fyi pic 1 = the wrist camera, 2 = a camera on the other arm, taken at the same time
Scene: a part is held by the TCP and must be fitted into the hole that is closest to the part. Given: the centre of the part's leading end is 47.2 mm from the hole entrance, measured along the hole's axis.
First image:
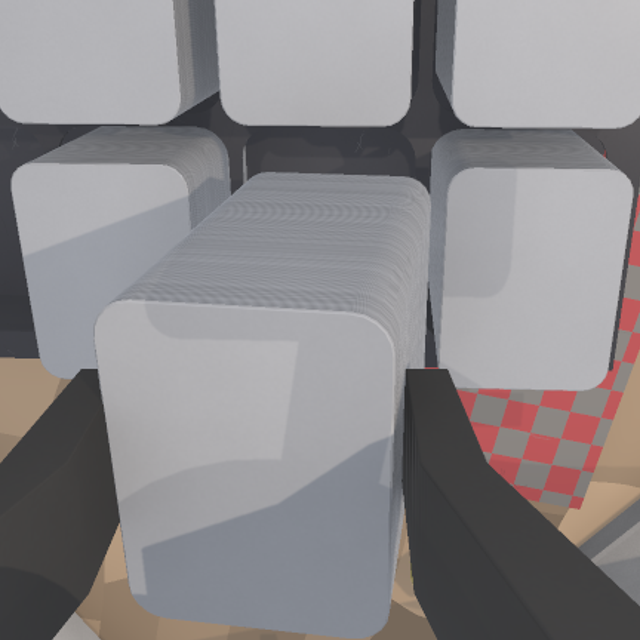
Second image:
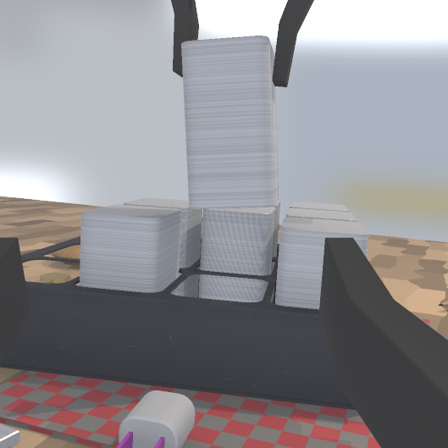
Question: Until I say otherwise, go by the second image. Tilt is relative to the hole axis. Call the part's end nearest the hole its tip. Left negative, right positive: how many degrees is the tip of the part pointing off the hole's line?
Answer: 6°

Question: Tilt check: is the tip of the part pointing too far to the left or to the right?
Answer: right
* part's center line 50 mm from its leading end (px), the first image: (293, 386)

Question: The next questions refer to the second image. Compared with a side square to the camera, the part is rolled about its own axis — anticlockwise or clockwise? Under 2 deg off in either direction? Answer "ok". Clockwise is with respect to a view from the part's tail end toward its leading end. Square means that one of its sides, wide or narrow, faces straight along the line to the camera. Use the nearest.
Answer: clockwise
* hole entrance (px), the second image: (222, 285)
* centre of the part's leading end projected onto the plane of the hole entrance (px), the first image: (346, 238)

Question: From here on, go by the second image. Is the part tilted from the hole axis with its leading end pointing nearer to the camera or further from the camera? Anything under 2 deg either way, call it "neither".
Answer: neither

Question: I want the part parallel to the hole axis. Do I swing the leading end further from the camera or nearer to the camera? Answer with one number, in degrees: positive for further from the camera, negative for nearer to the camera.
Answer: 0
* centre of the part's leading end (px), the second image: (236, 203)
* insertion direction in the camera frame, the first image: [0.05, -0.41, 0.91]
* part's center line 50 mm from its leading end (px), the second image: (233, 112)
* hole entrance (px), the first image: (329, 238)

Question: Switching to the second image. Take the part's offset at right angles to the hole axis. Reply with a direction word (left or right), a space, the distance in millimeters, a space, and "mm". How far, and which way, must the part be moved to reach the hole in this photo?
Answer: left 5.2 mm

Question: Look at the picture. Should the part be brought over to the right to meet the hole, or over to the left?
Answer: left
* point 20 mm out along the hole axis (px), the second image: (224, 250)
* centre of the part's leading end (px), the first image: (336, 293)
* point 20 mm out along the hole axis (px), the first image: (323, 259)
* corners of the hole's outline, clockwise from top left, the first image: (239, 127), (416, 128), (409, 339), (251, 336)
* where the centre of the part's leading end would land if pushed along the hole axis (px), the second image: (231, 286)

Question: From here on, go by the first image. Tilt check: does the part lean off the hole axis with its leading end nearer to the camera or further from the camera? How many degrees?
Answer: nearer, 2 deg

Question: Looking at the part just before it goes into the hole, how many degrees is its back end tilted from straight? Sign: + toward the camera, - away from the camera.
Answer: -2°
